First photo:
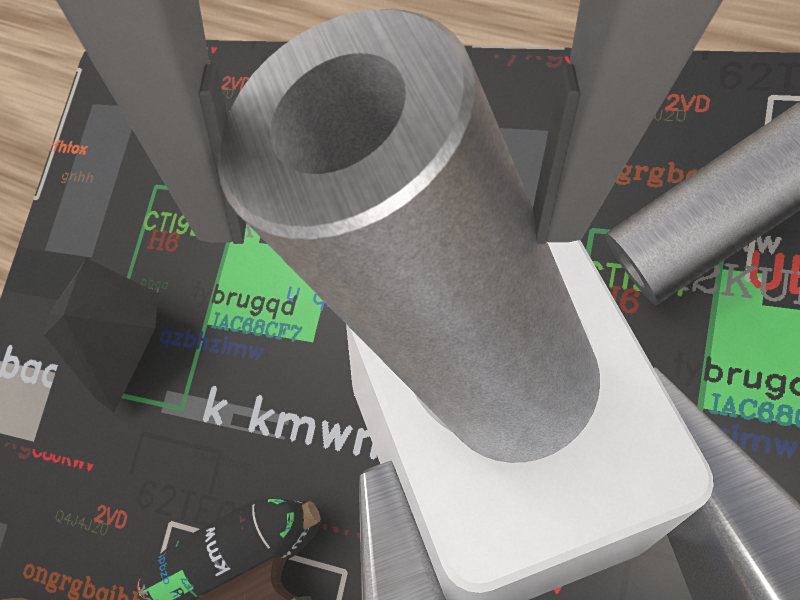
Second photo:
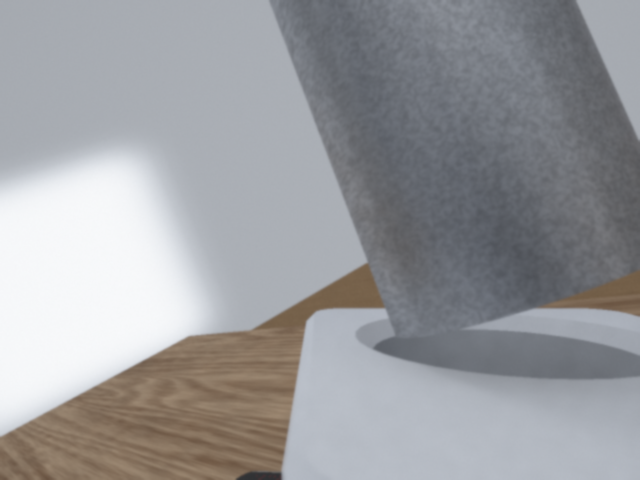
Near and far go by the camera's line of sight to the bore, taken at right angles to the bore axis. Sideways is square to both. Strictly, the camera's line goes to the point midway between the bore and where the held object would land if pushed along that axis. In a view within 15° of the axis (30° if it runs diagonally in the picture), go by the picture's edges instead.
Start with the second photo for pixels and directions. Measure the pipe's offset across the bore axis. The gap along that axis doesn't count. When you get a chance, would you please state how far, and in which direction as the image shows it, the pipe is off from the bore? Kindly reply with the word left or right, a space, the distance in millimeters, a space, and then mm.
right 2.0 mm
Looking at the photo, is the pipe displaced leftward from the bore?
No
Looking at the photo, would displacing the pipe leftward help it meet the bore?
Yes
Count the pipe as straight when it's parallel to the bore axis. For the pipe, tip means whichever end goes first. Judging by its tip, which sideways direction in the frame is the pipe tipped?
Right
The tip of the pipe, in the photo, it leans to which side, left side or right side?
right
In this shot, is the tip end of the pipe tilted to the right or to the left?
It's tilted to the right.
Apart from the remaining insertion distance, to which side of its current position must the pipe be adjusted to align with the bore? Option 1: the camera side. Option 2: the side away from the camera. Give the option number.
2
